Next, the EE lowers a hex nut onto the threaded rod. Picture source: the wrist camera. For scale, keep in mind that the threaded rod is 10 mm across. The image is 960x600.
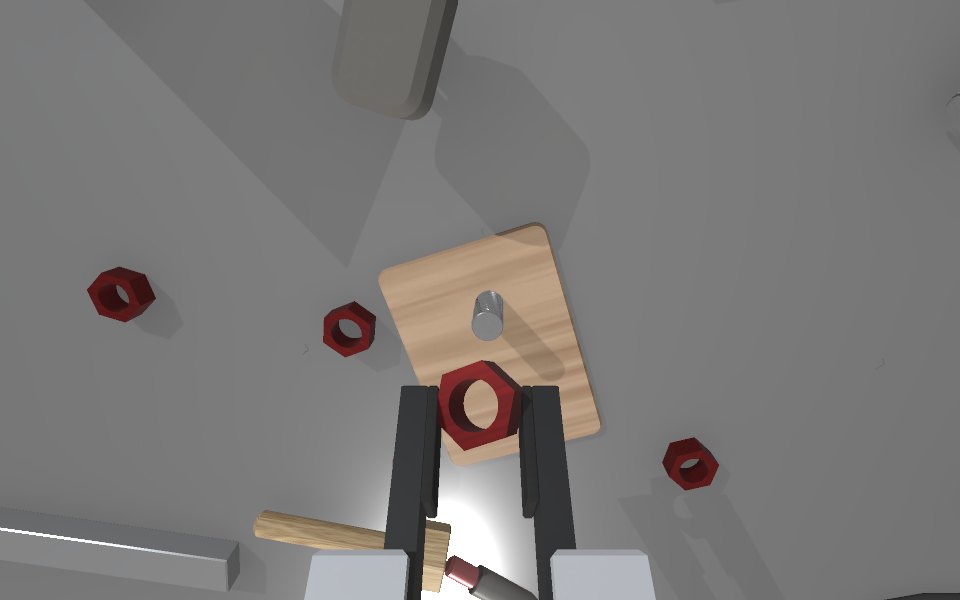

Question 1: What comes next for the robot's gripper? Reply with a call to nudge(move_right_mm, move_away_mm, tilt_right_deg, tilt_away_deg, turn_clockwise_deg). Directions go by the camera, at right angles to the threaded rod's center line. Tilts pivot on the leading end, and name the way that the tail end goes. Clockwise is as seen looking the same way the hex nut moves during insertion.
nudge(-1.1, -0.6, 19, 27, 0)
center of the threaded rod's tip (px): (487, 326)
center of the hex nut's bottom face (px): (486, 403)
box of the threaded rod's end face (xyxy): [471, 312, 503, 341]
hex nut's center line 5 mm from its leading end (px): (478, 404)
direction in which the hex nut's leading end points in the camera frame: [0.34, 0.16, 0.93]
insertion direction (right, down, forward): [0.04, -0.32, 0.95]
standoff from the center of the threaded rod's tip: 43 mm
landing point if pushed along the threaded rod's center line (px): (490, 328)
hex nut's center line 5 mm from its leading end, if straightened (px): (485, 416)
